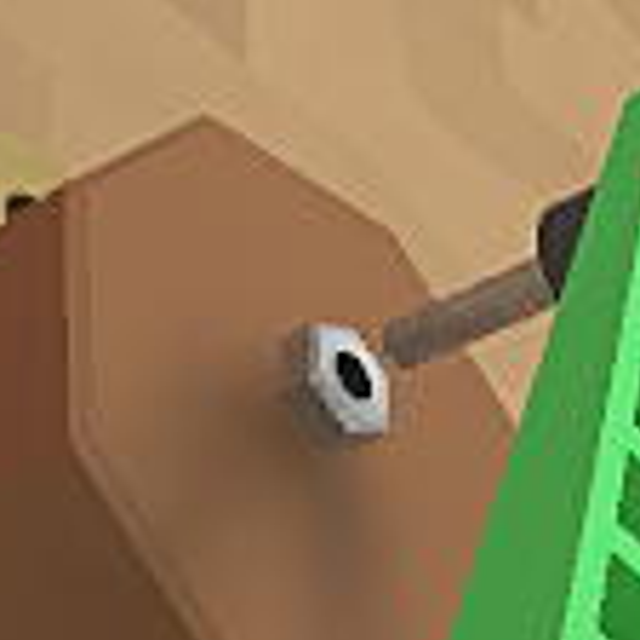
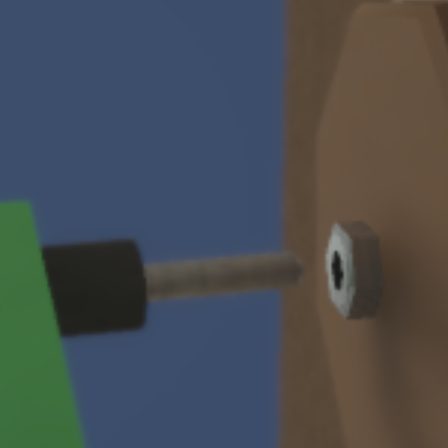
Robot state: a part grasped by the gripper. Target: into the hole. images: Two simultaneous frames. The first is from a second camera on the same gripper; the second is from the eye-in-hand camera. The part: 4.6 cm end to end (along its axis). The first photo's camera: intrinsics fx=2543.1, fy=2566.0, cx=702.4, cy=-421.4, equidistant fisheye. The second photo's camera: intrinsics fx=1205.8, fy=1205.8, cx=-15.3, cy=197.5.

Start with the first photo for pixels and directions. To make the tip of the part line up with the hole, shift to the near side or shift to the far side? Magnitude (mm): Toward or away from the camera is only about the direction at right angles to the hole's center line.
Near side, 0.6 mm
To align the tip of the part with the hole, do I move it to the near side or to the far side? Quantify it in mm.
Near side, 0.6 mm
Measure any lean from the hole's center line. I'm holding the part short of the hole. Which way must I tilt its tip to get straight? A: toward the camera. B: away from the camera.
A
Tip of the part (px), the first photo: x=394, y=347
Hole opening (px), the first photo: x=353, y=376
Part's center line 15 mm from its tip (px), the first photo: x=547, y=281
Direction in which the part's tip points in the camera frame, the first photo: [-0.80, 0.47, 0.37]
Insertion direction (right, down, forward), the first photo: [-0.80, 0.54, 0.26]
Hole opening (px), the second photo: x=337, y=270
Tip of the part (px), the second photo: x=297, y=268
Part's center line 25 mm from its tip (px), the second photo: x=70, y=290
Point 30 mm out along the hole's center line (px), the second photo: x=59, y=281
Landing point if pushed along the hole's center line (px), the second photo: x=336, y=267
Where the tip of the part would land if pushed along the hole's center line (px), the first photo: x=354, y=370
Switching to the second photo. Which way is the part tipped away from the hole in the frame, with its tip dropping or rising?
rising
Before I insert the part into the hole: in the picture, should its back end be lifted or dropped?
Lifted
